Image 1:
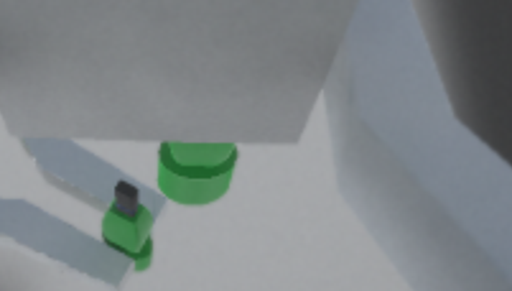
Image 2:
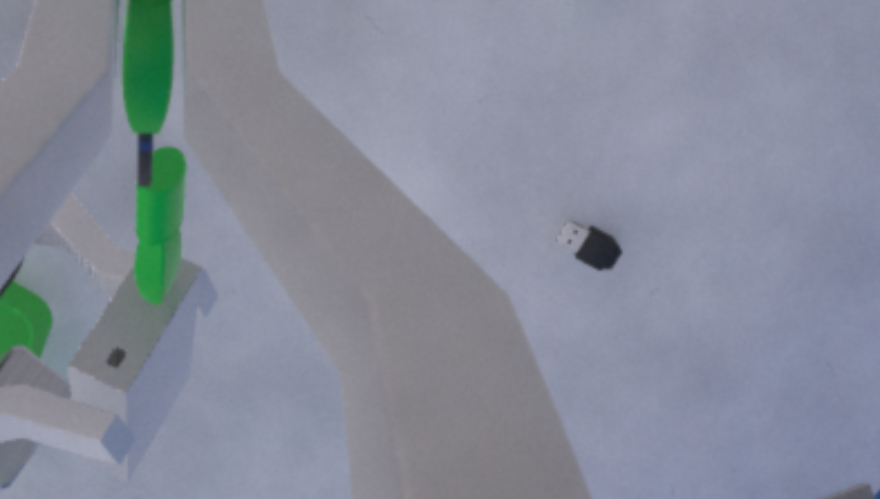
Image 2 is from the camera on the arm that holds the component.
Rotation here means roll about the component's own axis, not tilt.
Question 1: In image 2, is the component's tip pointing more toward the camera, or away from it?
Away
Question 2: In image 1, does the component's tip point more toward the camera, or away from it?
Toward
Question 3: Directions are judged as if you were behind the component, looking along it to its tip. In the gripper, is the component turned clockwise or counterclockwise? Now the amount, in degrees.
0 degrees
